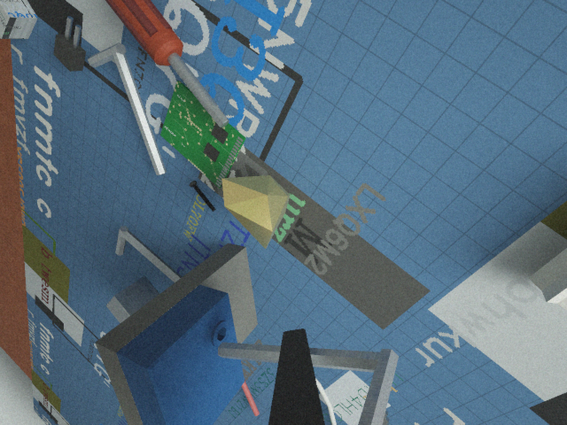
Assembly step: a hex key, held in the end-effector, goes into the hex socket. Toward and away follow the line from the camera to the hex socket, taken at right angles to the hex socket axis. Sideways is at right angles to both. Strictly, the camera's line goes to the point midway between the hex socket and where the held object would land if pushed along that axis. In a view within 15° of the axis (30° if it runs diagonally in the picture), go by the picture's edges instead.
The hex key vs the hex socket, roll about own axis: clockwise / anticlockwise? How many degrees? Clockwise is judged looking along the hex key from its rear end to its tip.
Hard to tell from this view: probably between 19° clockwise and 10° anticlockwise. A closer look or another angle would help.
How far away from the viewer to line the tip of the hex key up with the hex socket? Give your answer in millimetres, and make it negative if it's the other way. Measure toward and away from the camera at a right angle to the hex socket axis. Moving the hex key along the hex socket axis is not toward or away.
9
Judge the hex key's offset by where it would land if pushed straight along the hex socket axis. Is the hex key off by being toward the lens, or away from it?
Toward the lens, 9 mm.
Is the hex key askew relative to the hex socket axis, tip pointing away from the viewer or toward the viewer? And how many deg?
away, 12°
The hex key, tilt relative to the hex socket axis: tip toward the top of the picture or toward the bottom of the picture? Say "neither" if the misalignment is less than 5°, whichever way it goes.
down
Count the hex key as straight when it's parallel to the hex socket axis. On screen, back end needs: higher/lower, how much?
Lower, 12°
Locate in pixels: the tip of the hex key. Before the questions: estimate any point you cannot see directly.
(222, 349)
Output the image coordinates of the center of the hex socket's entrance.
(221, 334)
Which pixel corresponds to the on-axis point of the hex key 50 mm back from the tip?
(315, 357)
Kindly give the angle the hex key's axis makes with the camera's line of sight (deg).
47°
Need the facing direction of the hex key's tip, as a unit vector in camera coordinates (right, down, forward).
[-0.83, 0.16, 0.54]
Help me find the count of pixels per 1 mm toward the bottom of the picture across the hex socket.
2.1
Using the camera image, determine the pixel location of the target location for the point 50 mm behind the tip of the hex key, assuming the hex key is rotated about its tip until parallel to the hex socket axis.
(319, 389)
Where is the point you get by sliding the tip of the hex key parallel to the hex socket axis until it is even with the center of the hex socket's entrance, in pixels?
(206, 343)
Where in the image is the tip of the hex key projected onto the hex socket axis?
(237, 339)
